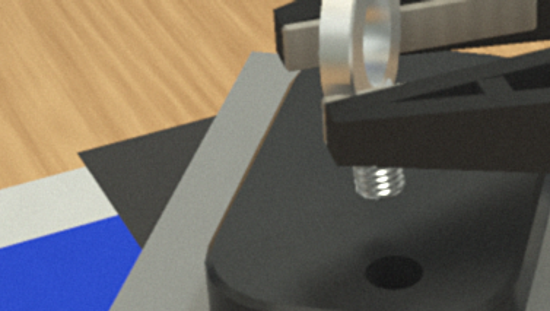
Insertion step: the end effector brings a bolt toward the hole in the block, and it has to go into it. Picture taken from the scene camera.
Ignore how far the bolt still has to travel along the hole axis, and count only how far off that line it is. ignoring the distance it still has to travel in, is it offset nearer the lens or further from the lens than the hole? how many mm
further from the lens, 10.7 mm
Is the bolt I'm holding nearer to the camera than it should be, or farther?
It's farther than it should be.
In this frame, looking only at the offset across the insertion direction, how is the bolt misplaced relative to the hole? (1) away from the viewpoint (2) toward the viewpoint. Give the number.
1
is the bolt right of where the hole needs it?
no
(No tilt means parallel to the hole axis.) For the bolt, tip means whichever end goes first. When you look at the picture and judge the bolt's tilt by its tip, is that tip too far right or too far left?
The tip is too far right.
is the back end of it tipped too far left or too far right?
left
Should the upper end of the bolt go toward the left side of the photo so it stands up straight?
No
